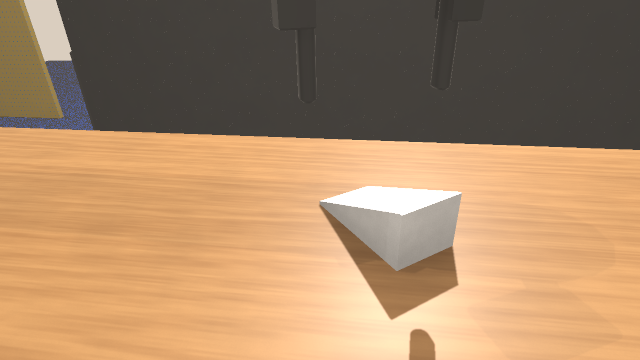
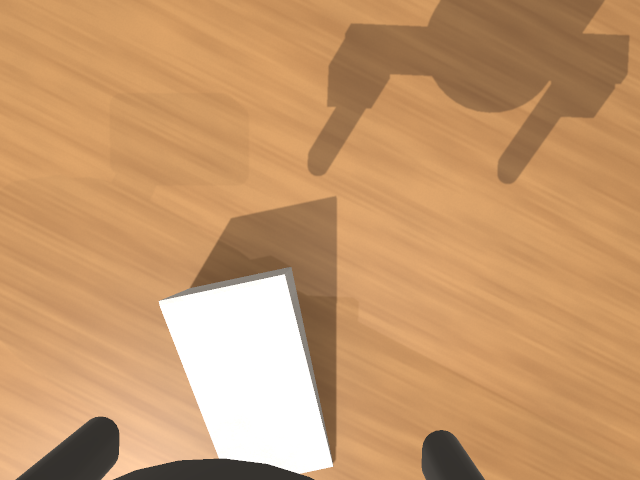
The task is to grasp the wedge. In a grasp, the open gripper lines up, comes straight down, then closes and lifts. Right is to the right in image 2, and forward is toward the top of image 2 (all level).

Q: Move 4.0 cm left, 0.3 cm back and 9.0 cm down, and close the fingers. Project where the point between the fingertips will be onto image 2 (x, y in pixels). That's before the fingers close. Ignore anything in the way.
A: [204, 362]

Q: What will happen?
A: A finger hits the wedge on the way in.

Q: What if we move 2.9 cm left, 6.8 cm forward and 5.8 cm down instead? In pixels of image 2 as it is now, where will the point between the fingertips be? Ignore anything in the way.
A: [211, 203]

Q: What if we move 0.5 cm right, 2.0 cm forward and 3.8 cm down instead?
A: [297, 337]
